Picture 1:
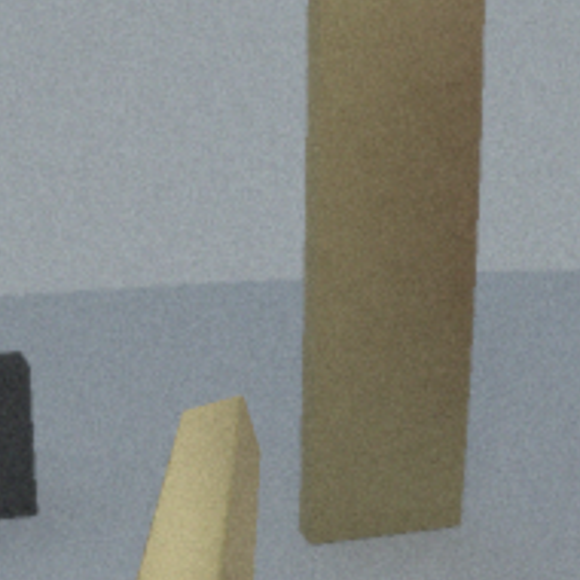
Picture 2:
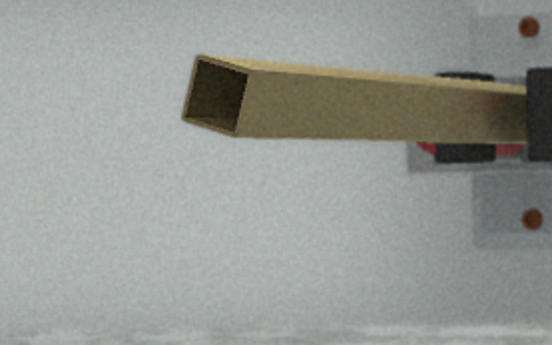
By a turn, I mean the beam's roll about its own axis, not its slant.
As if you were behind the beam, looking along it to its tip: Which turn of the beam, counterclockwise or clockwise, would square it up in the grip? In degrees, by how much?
Clockwise, 17°

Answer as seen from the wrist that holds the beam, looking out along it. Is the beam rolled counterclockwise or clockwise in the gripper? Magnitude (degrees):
Counterclockwise, 17°
